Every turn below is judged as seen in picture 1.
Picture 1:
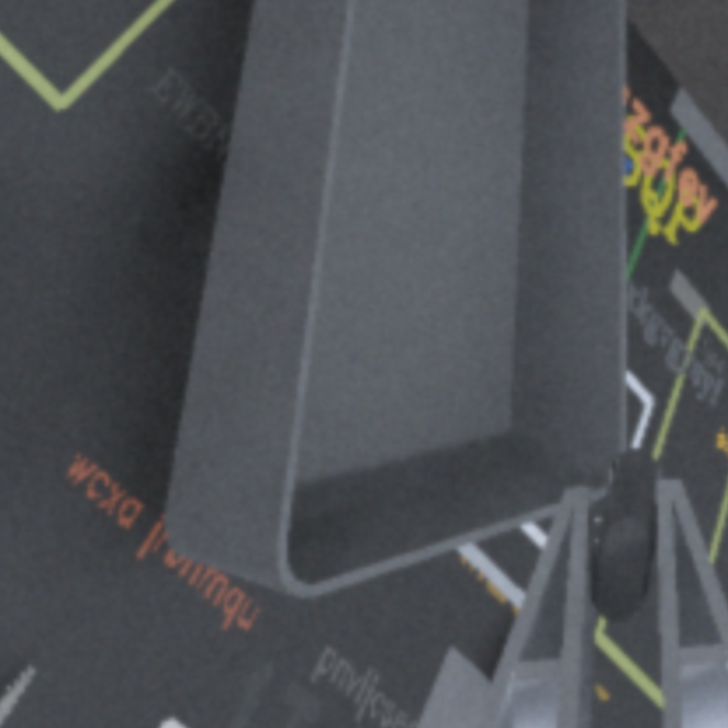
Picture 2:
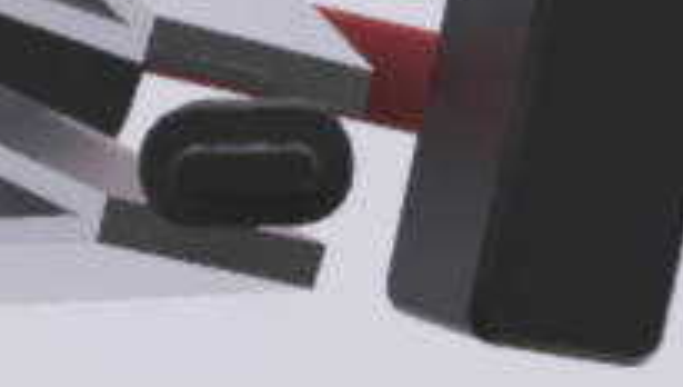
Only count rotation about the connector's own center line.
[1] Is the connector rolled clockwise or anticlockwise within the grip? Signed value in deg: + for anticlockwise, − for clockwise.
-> -16.3
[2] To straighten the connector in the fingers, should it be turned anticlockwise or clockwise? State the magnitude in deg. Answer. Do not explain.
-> Anticlockwise, 16.3°
